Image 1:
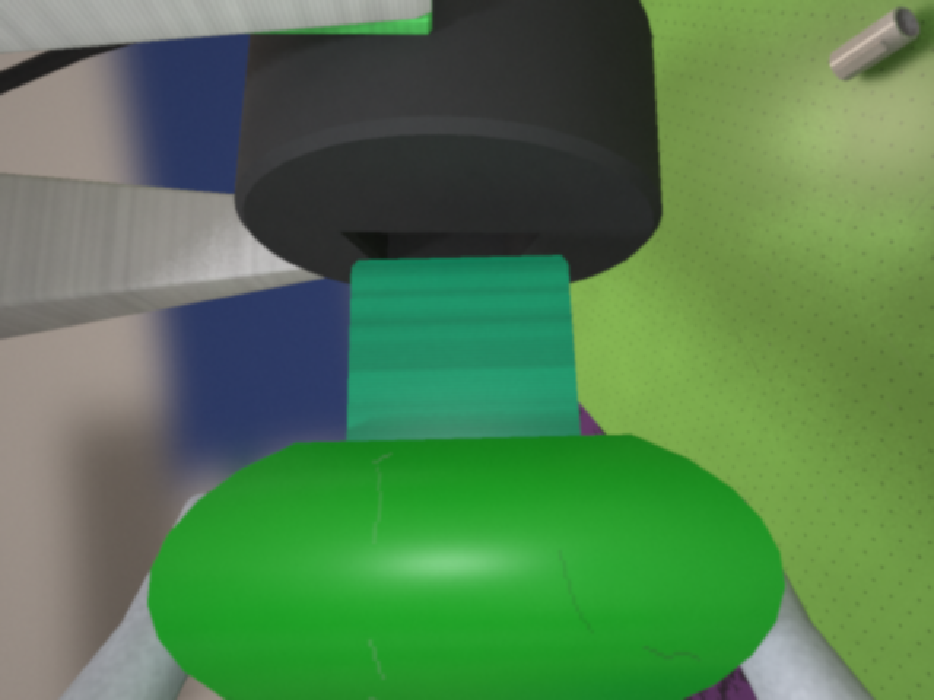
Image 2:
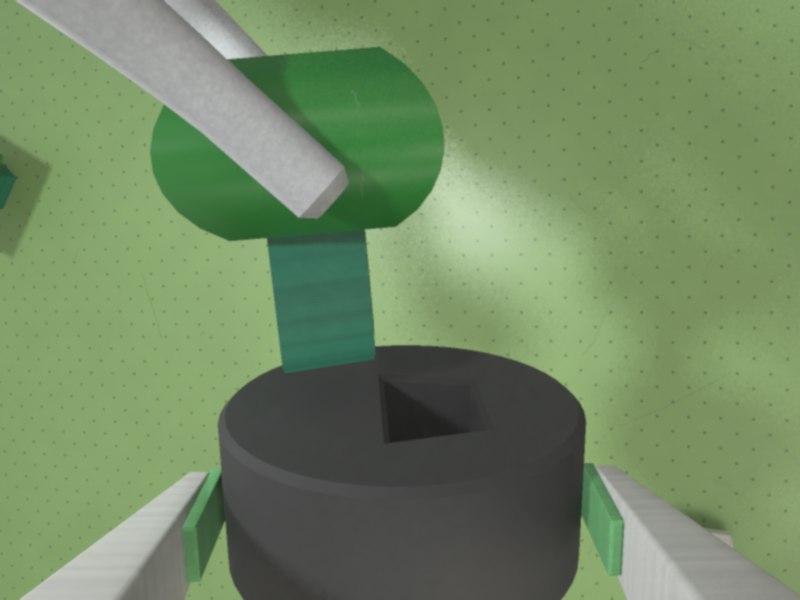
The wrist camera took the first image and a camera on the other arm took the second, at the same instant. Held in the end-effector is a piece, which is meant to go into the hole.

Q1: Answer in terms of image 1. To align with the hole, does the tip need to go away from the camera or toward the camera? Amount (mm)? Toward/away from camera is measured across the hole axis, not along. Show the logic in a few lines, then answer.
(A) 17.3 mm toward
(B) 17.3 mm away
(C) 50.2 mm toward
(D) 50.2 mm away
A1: Image 1: tip at (460, 279), hole at (442, 253)
Image 2: tip at (332, 346), hole at (432, 403)
Let g be the gap along the axis, d the offset away from image 1's camera, and s the offset to the right in image 1
s ≈ 2.7 mm
In image 1 it looks 3.3 mm out along the axis: 0.94 g + 0.35 d - 0.01 s = 3.3
In image 2 it looks -17.4 mm across the axis (right is positive): 1.0 d - 0.05 s = -17.4
Solving: g = 10.0 mm, d = -17.3 mm
So: B
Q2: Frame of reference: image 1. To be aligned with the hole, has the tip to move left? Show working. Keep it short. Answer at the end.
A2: Tip at (460, 279), hole at (442, 253)
Gap along the axis ≈ 10.0 mm
Pushed straight in, it lands at (461, 209)
Its miss has a component of 17.6 px right
Scale that way ≈ 6.56 px/mm
Offset = 17.6 / 6.56 = 2.7 mm
So: Yes
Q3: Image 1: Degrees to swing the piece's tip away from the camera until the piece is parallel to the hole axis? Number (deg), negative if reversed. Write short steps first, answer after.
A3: If it were straight, the piece would be seen about 72° from end-on
It's seen about 68° from end-on
Its rear end leans 72 - 68 = 4° toward the camera, so its tip points away from the camera
So: -4
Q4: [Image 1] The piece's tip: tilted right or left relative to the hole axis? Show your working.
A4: Tip at (460, 279)
30 mm back along its center line: (465, 509)
If it were straight, that would be at (456, 509)
The difference has a component of 8.7 px right
At about 8.12 px/mm, that's 8.7 / 8.12 = 1.1 mm
Its rear end leans asin(1.1 / 30) = 2° that way, so its tip points left
So: Left
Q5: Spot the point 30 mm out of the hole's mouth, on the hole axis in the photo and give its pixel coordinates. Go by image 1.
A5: (438, 435)
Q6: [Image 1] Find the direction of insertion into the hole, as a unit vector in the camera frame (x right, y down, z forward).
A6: [0.01, -0.98, 0.19]
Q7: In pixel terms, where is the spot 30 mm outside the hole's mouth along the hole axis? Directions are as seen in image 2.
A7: (432, 235)
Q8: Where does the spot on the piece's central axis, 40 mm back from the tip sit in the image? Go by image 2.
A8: (308, 112)
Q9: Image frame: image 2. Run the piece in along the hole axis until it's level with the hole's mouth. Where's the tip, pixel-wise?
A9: (334, 399)
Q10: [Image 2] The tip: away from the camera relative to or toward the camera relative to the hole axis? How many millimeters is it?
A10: Away, 3.0 mm
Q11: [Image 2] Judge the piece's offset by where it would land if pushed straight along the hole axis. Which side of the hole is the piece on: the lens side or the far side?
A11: the far side
